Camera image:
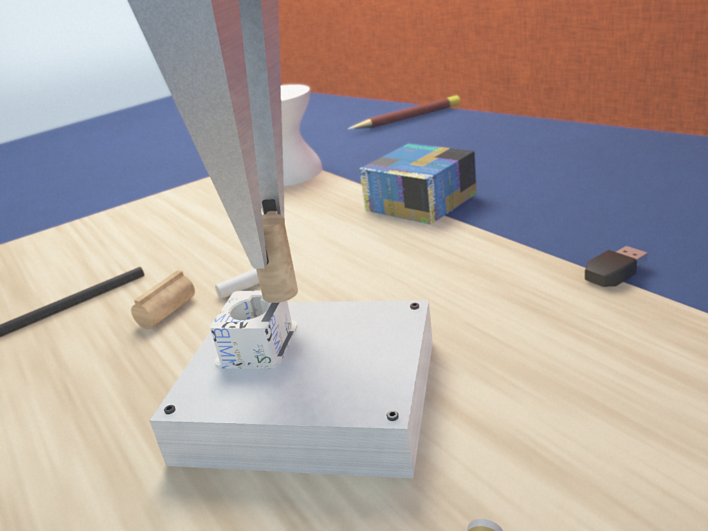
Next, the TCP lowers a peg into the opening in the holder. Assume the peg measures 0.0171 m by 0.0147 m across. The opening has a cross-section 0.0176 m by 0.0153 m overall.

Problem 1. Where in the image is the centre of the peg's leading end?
(280,293)
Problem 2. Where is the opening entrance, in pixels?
(248,308)
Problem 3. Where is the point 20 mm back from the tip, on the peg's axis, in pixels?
(270,249)
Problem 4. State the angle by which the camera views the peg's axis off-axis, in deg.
61
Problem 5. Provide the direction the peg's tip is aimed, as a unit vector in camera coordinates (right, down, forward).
[0.13, 0.88, 0.46]
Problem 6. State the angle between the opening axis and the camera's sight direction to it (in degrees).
61
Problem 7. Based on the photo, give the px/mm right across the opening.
2.6
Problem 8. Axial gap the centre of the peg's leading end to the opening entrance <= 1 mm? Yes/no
Yes
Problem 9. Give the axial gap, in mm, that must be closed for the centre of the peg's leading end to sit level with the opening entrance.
0.1 mm
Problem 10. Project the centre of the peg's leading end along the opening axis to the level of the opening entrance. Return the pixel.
(280,293)
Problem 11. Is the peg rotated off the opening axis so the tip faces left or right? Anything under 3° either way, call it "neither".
neither
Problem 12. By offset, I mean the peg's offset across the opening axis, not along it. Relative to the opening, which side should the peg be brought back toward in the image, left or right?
Left
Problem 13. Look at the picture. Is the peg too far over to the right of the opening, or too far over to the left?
right
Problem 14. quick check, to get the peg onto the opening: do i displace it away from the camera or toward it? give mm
toward the camera, 6.2 mm
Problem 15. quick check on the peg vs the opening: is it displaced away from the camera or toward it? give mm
away from the camera, 6.2 mm
